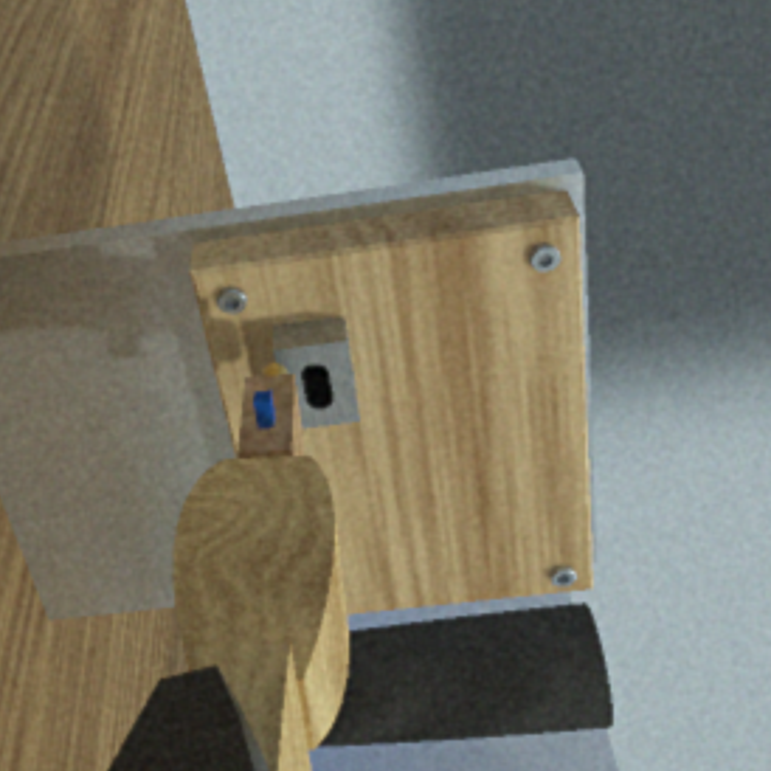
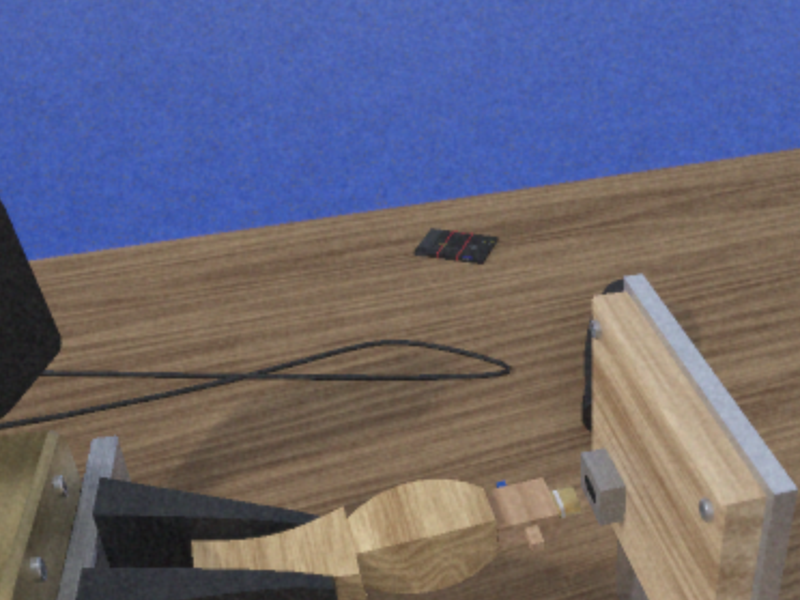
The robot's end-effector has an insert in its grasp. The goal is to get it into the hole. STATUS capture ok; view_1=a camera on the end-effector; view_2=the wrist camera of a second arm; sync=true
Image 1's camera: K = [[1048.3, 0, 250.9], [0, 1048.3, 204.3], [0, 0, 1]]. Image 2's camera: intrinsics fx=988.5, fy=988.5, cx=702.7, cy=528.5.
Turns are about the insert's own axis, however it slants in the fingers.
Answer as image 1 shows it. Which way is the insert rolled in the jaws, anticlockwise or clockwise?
clockwise
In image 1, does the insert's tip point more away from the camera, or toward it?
away
